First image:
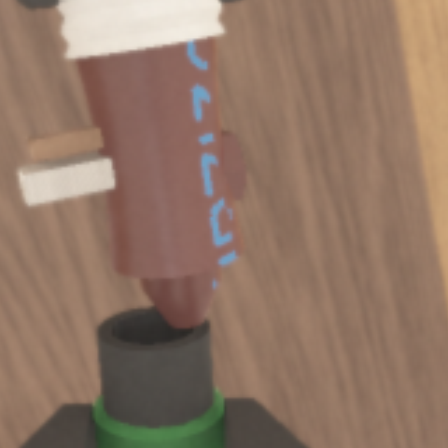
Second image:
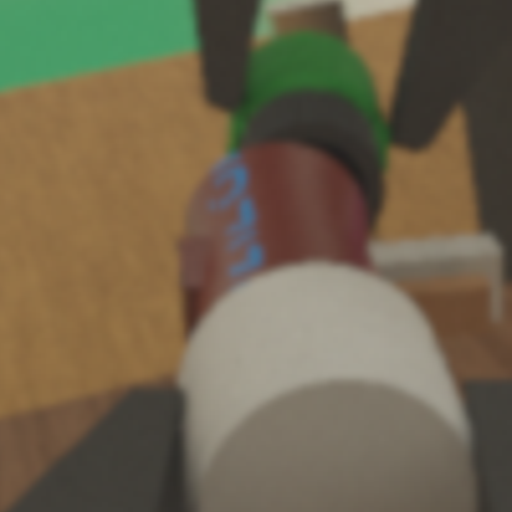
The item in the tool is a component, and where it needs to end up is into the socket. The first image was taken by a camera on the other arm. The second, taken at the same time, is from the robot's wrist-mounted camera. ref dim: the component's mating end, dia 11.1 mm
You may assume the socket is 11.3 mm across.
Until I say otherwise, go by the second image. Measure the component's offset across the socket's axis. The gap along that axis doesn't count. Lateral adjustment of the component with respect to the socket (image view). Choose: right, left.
Right
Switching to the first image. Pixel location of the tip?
(187, 320)
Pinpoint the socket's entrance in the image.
(152, 327)
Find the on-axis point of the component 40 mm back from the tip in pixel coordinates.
(142, 29)
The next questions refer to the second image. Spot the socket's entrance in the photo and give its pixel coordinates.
(311, 192)
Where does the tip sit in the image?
(266, 190)
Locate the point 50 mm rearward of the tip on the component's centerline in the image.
(332, 478)
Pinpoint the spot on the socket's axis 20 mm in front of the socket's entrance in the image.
(319, 280)
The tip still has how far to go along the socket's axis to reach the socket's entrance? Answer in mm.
0.4 mm
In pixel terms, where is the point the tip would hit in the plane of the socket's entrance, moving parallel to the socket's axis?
(266, 189)
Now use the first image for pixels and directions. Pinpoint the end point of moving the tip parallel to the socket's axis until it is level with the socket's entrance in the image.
(187, 323)
